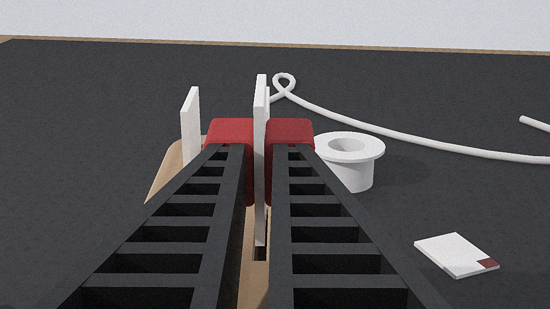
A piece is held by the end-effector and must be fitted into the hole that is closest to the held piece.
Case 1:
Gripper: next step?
It's lined up and straight, so slide it straight in.
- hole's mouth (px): [261, 231]
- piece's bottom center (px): [261, 220]
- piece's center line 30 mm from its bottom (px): [260, 97]
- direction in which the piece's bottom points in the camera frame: [0.00, 0.92, 0.38]
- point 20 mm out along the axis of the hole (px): [260, 153]
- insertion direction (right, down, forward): [0.00, 0.92, 0.38]
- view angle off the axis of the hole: 61°
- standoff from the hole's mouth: 0.0030 m
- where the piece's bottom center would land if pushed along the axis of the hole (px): [261, 231]
